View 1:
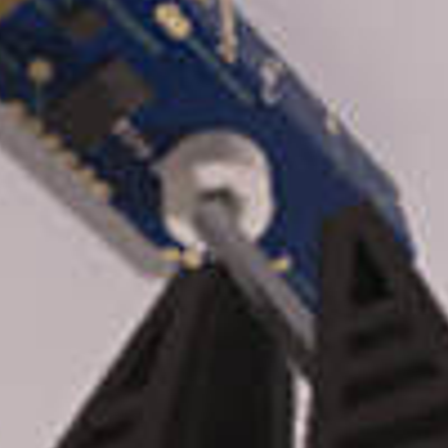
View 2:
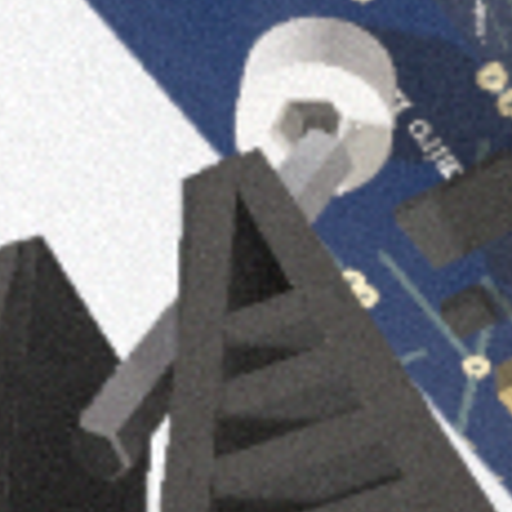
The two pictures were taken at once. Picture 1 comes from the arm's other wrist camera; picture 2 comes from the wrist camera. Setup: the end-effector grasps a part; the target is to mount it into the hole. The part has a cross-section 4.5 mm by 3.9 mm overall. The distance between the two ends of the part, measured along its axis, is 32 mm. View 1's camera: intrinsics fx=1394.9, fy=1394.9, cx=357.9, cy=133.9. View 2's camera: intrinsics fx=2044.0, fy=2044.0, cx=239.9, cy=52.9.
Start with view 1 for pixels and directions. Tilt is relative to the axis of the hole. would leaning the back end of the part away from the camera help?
yes

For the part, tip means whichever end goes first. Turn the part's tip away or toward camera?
toward

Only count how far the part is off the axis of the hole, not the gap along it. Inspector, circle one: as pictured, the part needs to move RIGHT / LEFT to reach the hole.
Right

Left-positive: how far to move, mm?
-1 mm

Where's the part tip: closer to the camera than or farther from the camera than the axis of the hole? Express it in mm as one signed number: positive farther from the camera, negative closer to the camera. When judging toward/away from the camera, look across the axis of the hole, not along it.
0

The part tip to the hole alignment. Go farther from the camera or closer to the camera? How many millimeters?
0 mm

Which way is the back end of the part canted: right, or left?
It's canted right.

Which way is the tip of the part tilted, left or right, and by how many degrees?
Left, 20 degrees

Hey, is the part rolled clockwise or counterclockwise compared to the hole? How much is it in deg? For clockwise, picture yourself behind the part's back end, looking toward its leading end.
clockwise, 12°
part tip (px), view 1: (207, 217)
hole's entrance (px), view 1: (217, 208)
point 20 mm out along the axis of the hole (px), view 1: (224, 330)
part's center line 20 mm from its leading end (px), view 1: (289, 323)
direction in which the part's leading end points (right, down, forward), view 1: [-0.45, -0.43, 0.79]
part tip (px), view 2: (325, 153)
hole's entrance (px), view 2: (313, 131)
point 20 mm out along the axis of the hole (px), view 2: (288, 313)
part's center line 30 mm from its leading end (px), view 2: (111, 432)
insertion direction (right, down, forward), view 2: [0.11, -0.52, 0.85]
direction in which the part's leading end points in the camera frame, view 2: [0.44, -0.49, 0.75]
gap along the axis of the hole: 2 mm
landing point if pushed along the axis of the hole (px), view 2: (327, 136)
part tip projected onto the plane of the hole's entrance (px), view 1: (207, 206)
